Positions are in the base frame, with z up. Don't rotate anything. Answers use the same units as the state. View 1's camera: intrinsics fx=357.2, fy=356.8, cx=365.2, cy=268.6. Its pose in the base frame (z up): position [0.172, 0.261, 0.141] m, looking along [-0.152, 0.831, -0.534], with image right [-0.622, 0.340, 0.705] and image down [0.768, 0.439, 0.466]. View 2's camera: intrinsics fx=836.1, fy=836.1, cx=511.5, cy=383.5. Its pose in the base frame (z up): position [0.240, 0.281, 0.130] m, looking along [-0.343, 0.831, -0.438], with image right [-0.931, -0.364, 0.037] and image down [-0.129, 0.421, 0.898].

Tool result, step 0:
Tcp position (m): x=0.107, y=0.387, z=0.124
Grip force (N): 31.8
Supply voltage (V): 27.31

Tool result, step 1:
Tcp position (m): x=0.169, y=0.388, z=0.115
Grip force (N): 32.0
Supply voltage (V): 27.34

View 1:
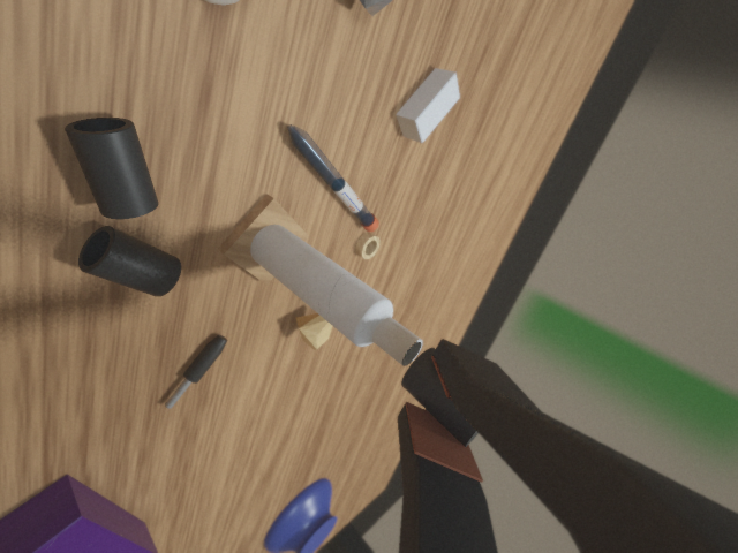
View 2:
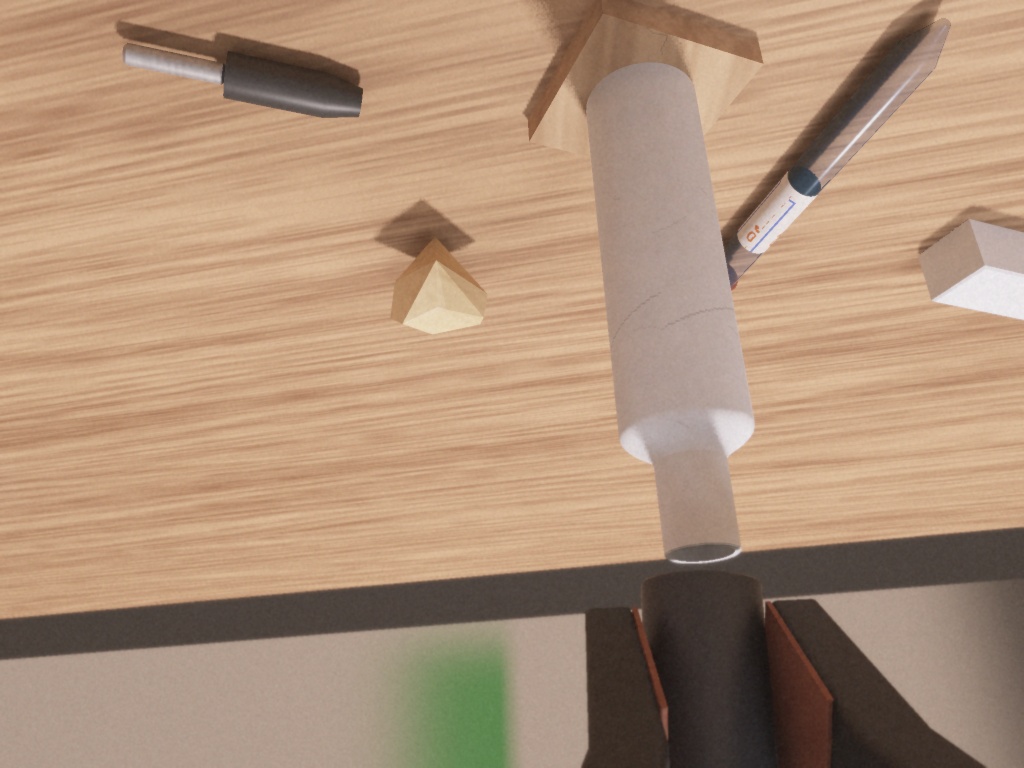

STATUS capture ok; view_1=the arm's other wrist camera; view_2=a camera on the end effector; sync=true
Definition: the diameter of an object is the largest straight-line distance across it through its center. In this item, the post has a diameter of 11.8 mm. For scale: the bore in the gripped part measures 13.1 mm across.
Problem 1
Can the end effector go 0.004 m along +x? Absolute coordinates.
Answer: x=0.173, y=0.388, z=0.115
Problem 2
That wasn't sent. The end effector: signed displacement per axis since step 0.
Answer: x=0.062, y=0.001, z=-0.009
